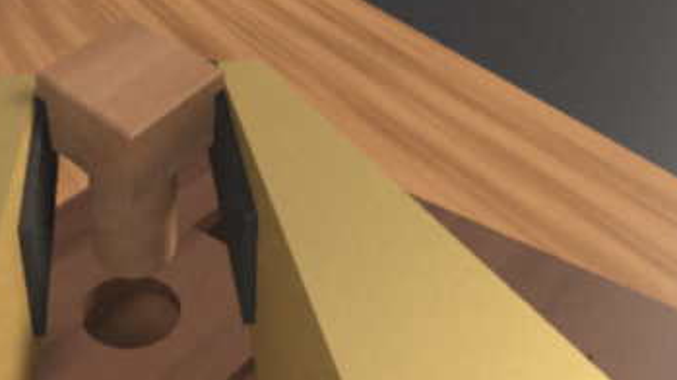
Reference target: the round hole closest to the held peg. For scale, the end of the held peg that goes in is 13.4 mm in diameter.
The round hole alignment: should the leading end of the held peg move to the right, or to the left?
Left
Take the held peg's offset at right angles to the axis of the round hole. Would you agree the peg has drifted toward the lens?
No
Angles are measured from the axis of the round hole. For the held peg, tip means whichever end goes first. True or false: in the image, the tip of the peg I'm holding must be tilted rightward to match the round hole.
True
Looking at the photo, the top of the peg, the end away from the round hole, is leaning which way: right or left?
right
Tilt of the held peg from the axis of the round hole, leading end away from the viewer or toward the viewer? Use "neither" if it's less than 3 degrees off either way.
Away
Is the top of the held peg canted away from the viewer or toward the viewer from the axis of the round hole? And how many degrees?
Toward, 11.1 degrees
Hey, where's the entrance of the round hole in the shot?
(130,310)
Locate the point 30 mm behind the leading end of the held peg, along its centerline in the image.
(130,117)
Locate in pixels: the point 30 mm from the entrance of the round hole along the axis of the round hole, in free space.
(118,162)
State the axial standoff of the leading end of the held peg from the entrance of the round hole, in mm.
9.9 mm
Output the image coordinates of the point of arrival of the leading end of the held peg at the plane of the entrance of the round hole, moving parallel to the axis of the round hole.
(137,294)
